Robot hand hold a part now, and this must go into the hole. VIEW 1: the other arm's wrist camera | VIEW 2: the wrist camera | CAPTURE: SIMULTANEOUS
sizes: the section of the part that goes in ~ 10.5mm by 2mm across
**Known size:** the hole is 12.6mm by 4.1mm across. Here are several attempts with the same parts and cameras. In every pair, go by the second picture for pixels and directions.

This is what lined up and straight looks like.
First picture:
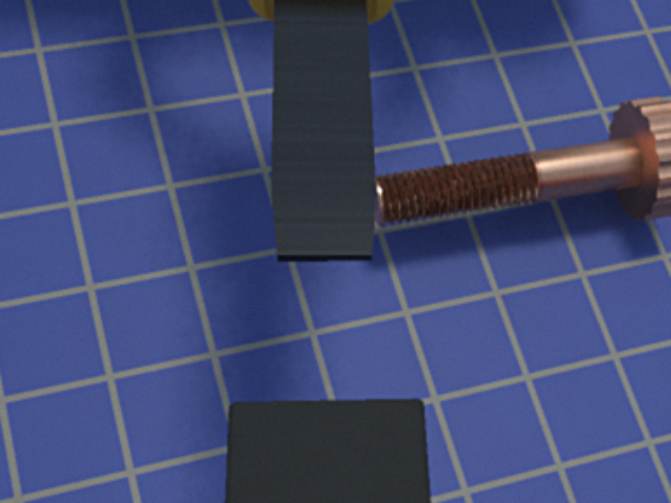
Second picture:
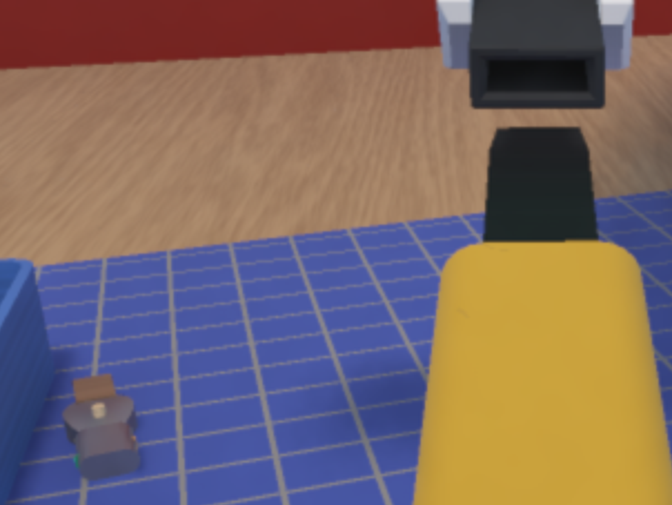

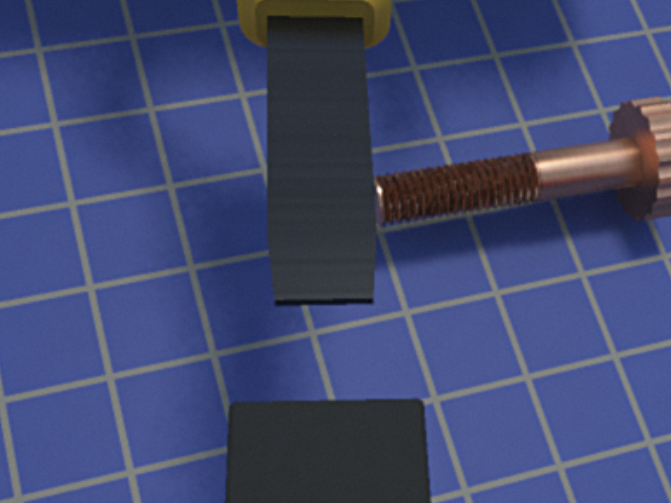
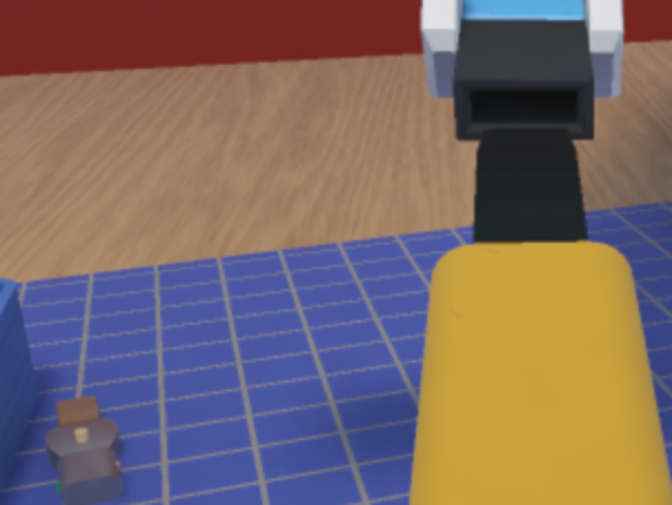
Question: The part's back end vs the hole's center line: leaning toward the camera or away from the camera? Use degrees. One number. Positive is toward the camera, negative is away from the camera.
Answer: 0
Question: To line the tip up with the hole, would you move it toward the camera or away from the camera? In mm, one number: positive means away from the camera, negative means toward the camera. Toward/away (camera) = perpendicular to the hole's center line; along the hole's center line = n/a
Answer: 1.7
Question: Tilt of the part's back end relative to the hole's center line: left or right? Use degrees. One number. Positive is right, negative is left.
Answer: 1
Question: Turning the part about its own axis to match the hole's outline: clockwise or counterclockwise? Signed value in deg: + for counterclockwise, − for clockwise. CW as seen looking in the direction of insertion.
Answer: 0
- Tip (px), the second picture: (525, 132)
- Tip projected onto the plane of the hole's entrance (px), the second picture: (525, 96)

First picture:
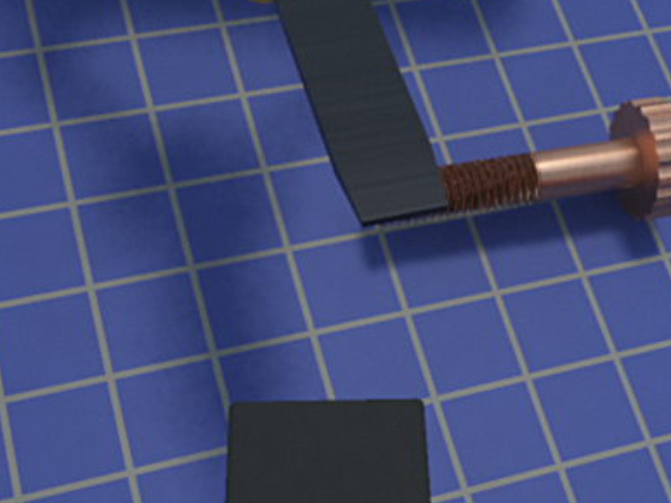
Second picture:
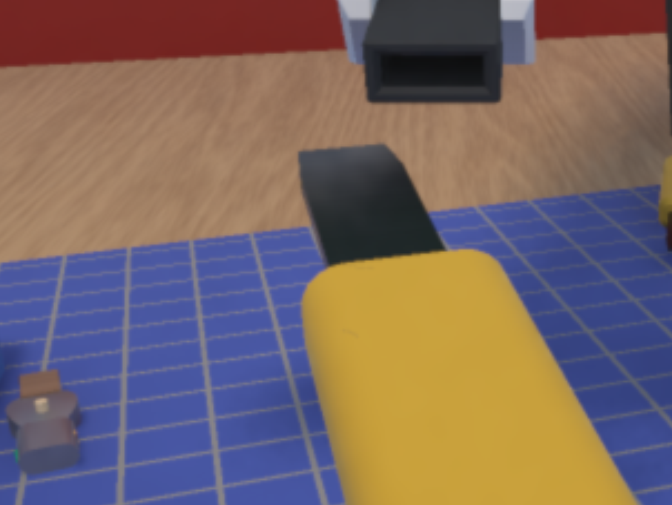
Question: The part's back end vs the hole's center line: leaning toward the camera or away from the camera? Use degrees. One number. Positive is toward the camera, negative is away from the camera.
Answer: 5
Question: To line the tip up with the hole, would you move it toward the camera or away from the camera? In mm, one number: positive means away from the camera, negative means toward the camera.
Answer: -3.1
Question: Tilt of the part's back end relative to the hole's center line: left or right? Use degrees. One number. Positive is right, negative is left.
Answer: 13
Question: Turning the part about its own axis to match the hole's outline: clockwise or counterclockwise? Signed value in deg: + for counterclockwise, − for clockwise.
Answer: 0
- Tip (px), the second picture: (342, 151)
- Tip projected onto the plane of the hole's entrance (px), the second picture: (365, 79)
